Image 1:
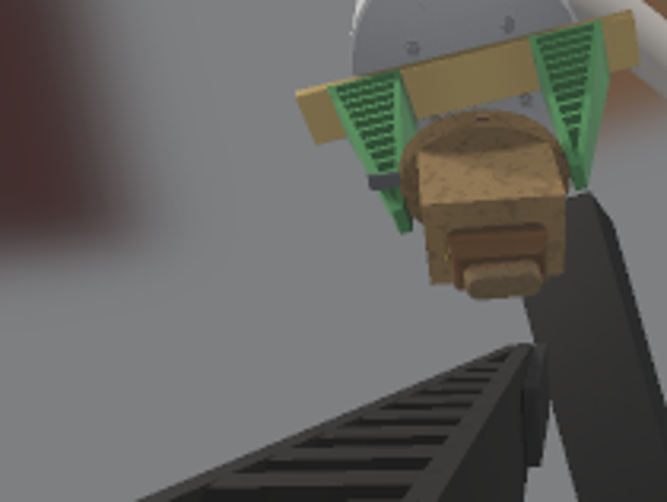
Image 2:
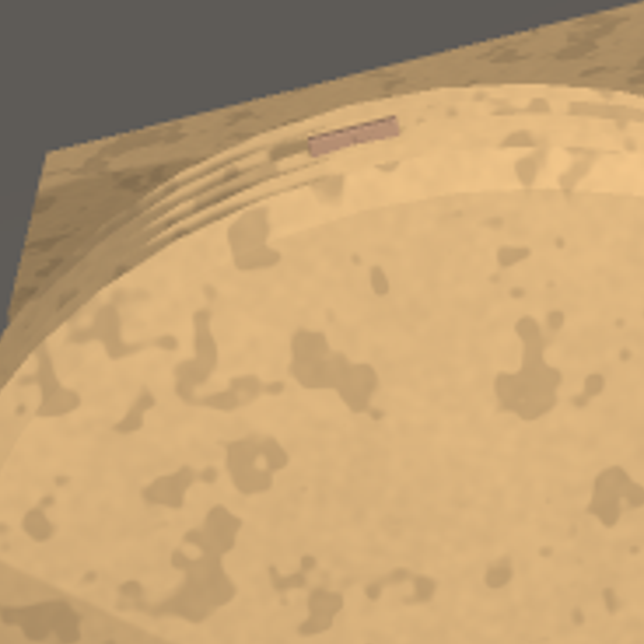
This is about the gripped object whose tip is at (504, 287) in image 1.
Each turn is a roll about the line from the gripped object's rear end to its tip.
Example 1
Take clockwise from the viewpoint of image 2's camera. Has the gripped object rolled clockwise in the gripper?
no
